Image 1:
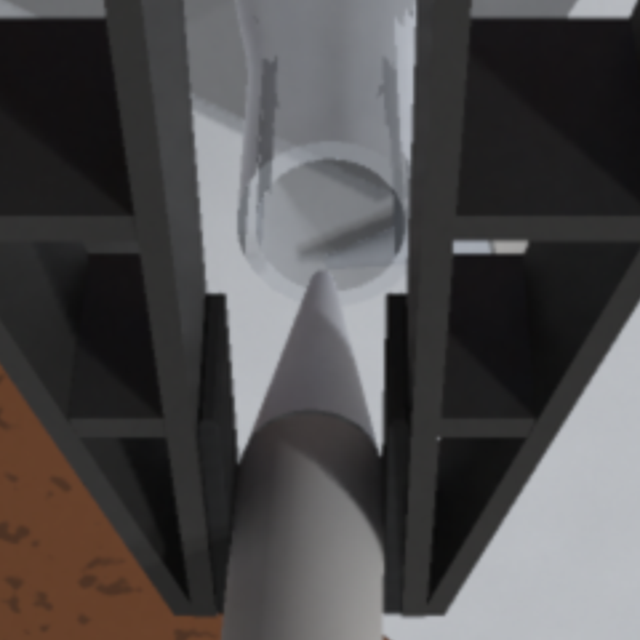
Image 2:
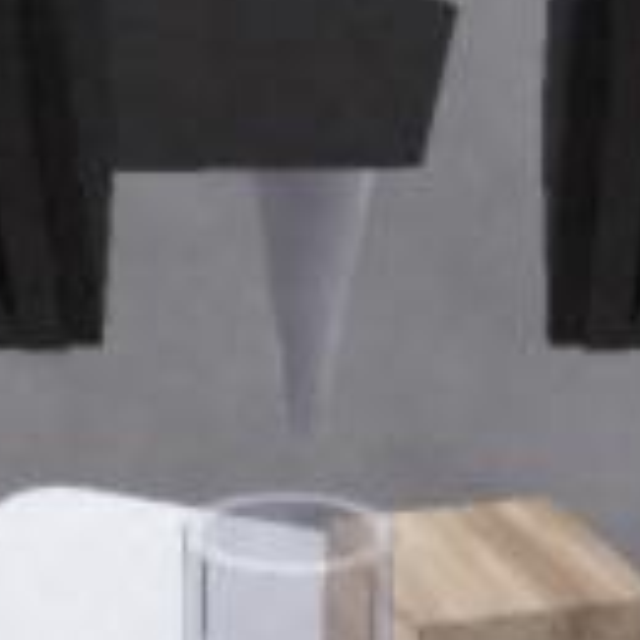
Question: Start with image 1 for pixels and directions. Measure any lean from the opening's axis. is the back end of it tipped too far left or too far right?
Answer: left

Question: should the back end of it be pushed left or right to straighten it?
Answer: right

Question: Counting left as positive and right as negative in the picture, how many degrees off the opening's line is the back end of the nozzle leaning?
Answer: 2°

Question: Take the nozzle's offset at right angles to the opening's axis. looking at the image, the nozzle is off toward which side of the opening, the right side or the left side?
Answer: the left side
